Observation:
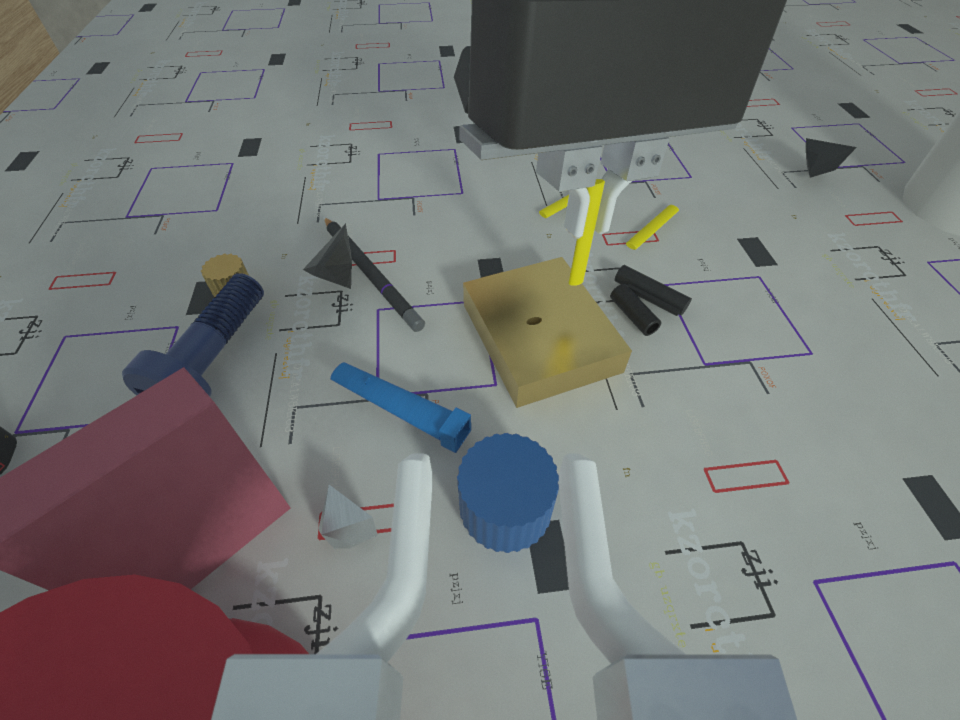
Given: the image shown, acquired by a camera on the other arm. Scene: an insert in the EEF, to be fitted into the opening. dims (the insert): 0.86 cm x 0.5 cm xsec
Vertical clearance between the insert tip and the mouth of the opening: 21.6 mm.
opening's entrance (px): [534, 321]
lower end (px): [575, 282]
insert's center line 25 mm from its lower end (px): [583, 244]
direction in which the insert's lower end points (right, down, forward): [0.00, 0.63, 0.78]
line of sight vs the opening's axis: 43°
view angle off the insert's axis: 48°
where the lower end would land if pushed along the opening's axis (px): [570, 311]

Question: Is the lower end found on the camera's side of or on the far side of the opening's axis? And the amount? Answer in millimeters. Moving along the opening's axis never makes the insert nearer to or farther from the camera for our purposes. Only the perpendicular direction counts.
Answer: 11.1 mm to the far side

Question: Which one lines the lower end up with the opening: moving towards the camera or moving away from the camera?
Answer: towards
